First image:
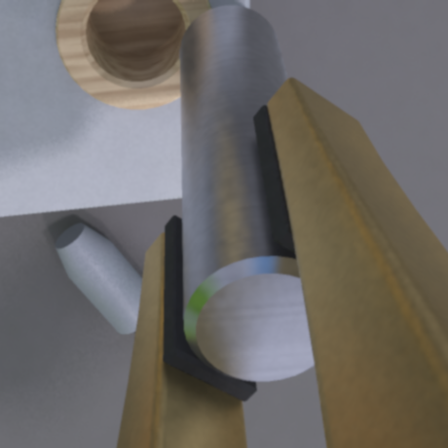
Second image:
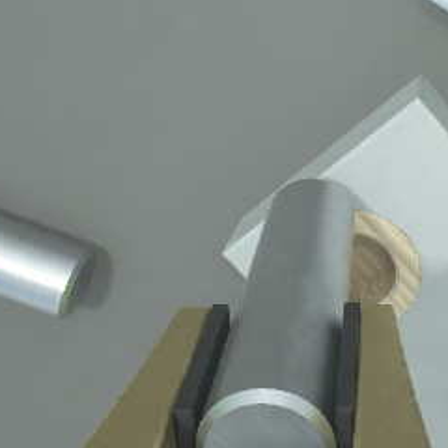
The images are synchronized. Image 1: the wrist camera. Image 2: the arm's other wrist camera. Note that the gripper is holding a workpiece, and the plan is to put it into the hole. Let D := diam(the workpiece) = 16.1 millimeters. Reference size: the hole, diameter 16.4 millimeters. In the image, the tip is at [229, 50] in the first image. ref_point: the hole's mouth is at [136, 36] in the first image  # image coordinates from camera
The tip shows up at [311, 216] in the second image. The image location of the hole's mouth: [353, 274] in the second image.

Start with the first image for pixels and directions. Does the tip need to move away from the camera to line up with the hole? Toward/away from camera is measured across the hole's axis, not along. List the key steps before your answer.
The first image: tip at [229, 50], hole at [136, 36]
The second image: tip at [311, 216], hole at [353, 274]
Let g be the gap along the axis, d the offset away from the first image's camera, and s the offset to the right in the first image
s ≈ 14.6 mm
In the first image it looks 2.3 mm out along the axis: 0.31 g + 0.94 d - 0.15 s = 2.3
In the second image it looks -8.6 mm out along the axis: 0.46 g - 0.74 d - 0.49 s = -8.6
Solving: g = 3.0 mm, d = 3.8 mm
Answer: no
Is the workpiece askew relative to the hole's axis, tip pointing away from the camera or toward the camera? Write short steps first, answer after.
Tip at [229, 50]
50 mm back along its center line: [252, 222]
If it were straight, that would be at [271, 198]
The difference has a component of 21.5 px away from the camera
At about 7.57 px/mm, that's 21.5 / 7.57 = 2.8 mm
Its tail end leans asin(2.8 / 50) = 3° that way, so its tip points toward the camera
Answer: toward
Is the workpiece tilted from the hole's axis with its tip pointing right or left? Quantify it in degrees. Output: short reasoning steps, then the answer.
Tip at [229, 50]
50 mm back along its center line: [252, 222]
If it were straight, that would be at [271, 198]
The difference has a component of 22.0 px left
At about 8.77 px/mm, that's 22.0 / 8.77 = 2.5 mm
Its tail end leans asin(2.5 / 50) = 3° that way, so its tip points right
Answer: 3° right
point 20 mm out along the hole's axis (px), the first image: [136, 80]
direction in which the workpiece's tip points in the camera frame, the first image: [-0.02, -0.57, 0.82]
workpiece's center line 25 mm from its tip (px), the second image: [299, 278]
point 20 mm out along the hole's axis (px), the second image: [341, 326]
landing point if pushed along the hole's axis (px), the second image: [314, 210]
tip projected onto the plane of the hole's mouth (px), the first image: [227, 44]
